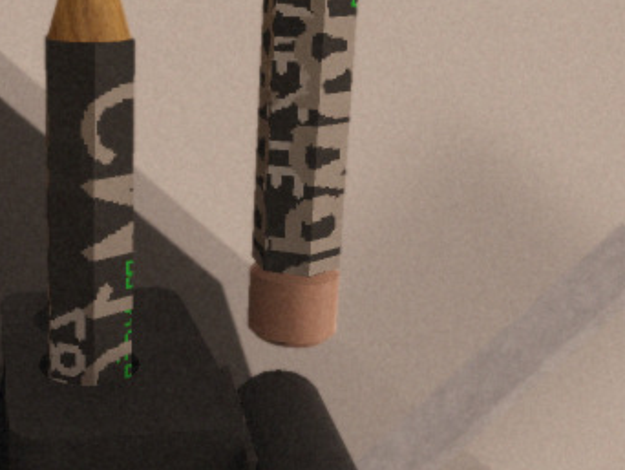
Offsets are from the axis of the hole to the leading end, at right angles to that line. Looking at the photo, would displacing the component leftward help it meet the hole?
Yes
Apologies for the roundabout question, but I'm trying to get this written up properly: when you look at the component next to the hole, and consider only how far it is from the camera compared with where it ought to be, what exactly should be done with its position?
Move it farther from the camera
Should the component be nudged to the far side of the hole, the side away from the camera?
Yes
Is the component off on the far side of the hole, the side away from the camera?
No
